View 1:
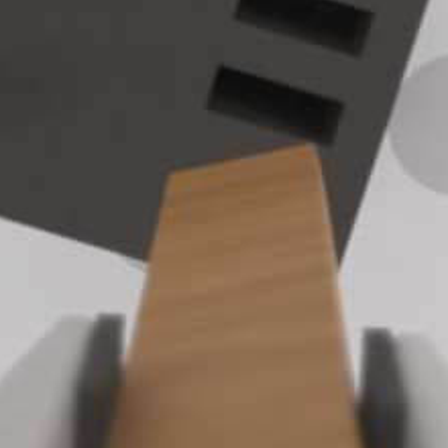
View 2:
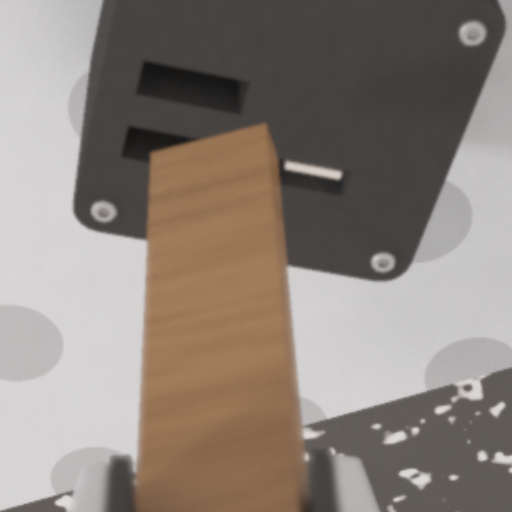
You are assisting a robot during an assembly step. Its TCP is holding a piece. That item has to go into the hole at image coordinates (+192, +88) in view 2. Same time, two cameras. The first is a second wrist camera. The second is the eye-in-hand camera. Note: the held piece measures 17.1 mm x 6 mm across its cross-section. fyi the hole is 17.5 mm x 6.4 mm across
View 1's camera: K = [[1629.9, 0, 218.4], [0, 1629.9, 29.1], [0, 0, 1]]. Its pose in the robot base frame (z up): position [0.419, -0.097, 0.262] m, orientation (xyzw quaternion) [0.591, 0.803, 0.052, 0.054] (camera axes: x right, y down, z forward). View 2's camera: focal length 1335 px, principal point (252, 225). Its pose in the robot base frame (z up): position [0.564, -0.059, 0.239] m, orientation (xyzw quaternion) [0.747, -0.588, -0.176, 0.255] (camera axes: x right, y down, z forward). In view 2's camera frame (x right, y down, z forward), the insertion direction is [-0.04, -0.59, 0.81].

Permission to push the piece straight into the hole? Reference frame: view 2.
Not yet. Turn the piece 30° clockwise, as seen from its rear end. Shift the piece 3.1 mm to the left and 4.2 mm further from the camera. Then guide it straight in.
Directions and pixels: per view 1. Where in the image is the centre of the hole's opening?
(274, 106)
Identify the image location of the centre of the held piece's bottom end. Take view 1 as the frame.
(247, 183)
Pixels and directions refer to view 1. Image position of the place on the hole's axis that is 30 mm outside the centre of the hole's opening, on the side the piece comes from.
(277, 157)
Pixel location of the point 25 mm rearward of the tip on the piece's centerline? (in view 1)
(245, 242)
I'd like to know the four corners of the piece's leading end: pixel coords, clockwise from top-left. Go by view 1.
(169, 174), (313, 143), (324, 192), (181, 223)
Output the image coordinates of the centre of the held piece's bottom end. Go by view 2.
(214, 154)
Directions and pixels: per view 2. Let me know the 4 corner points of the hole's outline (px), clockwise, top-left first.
(143, 60), (250, 81), (240, 115), (135, 94)
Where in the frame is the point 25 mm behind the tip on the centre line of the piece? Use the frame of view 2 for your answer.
(216, 259)
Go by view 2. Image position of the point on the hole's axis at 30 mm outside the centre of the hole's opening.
(192, 193)
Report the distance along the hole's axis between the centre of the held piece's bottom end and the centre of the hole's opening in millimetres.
26.1 mm
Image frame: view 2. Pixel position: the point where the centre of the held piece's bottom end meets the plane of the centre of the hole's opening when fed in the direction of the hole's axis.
(212, 65)
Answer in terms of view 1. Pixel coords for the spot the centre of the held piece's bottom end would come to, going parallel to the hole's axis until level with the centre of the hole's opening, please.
(249, 135)
